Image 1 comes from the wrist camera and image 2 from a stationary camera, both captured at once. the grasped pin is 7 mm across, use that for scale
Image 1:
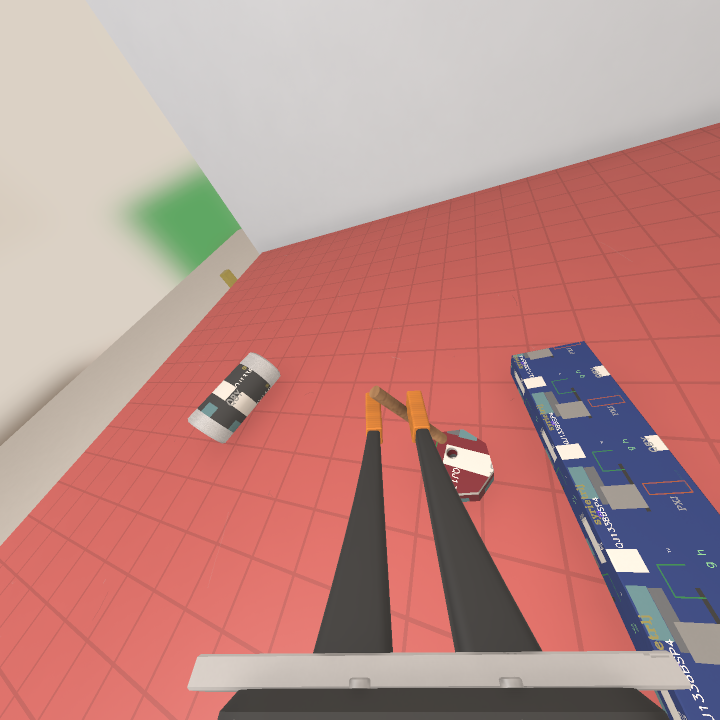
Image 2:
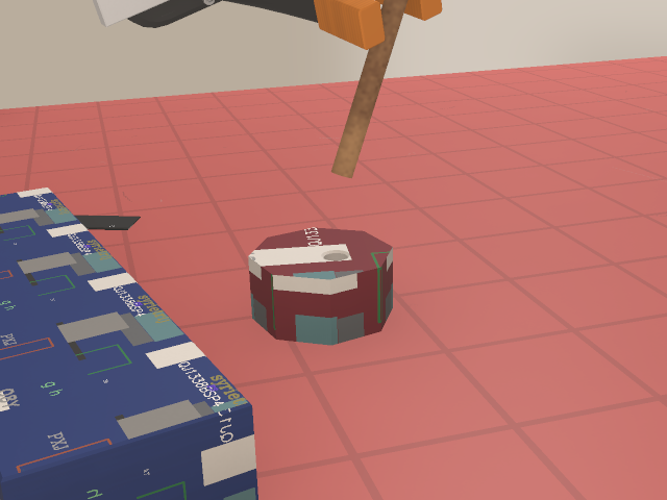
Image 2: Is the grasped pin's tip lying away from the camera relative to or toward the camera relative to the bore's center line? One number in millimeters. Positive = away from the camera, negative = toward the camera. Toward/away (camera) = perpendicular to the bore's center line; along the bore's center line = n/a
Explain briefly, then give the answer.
Image 2: lower end at (341, 174), bore at (335, 255)
Image 1: lower end at (442, 438), bore at (451, 452)
Let g be the gap along the axis, d the offset away from image 2's camera, and s the offset to the right in image 2
s ≈ 2.5 mm
In image 2 it looks 25.5 mm out along the axis: 0.93 g + 0.37 d = 25.5
In image 1 it looks 9.3 mm out along the axis: 0.37 g - 0.76 d + 0.53 s = 9.3
Solving: g = 26.5 mm, d = 2.4 mm
Answer: 2.4
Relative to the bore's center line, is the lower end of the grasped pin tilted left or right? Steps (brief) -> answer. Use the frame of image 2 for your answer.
Lower end at (341, 174)
50 mm back along its center line: (389, 19)
If it were straight, that would be at (338, 12)
The difference has a component of 52.7 px right
At about 3.31 px/mm, that's 52.7 / 3.31 = 15.9 mm
Its top leans asin(15.9 / 50) = 19° that way, so its lower end points left
Answer: left
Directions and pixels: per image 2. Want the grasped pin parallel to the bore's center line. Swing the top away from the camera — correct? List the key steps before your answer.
If it were straight, the grasped pin would be seen about 74° from end-on
It's seen about 85° from end-on
Its top leans 85 - 74 = 11° away from the camera, so its lower end points toward the camera
Answer: no
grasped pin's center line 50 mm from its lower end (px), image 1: (397, 407)
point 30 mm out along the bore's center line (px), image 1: (446, 434)
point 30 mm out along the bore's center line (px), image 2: (333, 166)
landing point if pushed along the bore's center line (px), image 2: (343, 252)
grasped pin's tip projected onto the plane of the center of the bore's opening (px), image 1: (447, 453)
